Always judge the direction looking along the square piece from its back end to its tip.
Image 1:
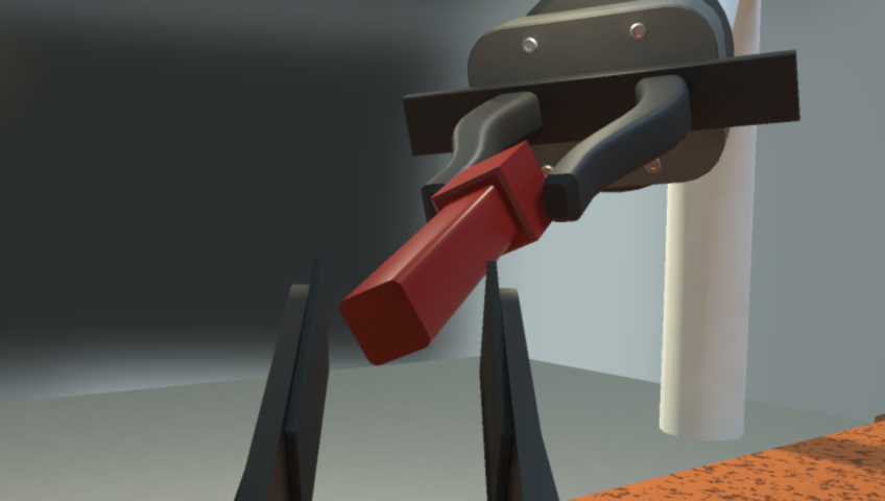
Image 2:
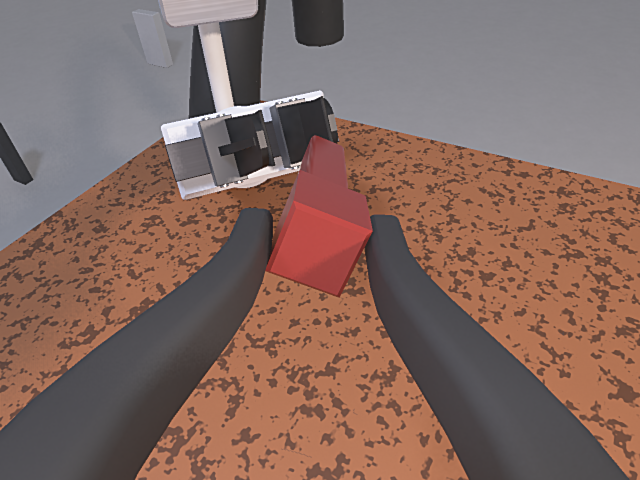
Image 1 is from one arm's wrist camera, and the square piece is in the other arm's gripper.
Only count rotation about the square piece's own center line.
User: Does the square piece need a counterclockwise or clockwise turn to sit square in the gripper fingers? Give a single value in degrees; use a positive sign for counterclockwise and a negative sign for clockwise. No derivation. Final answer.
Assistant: 19
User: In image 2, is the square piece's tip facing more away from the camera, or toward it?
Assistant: away
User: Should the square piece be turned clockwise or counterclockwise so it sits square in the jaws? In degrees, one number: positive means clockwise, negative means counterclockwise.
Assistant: -19
